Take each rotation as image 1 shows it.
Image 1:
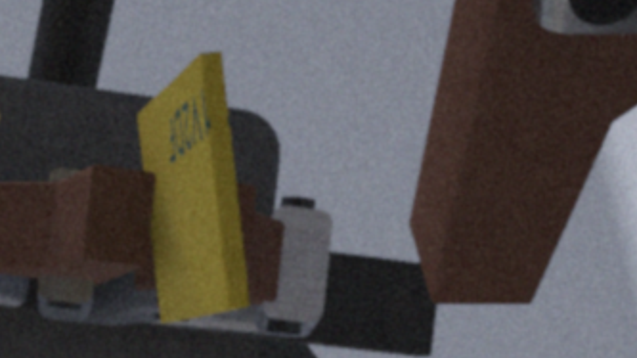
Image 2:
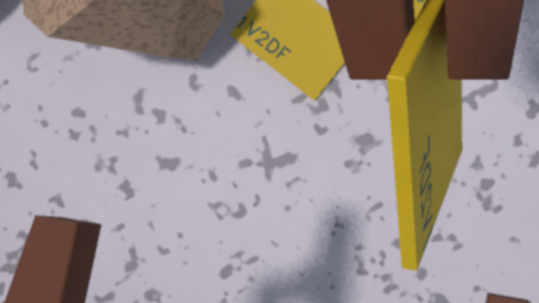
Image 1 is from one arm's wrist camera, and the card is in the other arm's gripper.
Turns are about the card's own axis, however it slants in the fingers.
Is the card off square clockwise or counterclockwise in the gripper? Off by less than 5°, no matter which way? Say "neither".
counterclockwise

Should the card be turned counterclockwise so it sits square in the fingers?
no

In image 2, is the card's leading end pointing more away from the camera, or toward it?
away
